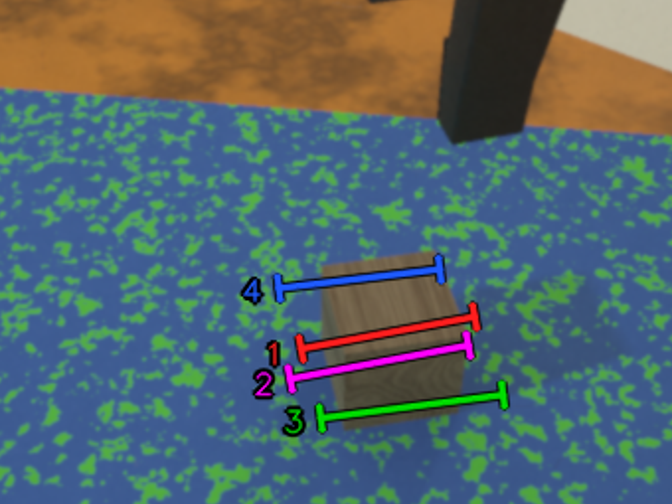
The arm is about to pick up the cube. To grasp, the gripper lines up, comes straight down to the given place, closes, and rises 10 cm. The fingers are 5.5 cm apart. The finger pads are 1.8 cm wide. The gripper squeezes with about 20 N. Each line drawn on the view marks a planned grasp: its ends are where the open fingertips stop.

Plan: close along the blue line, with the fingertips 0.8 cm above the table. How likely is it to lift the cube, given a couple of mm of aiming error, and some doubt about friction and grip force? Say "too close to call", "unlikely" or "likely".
unlikely
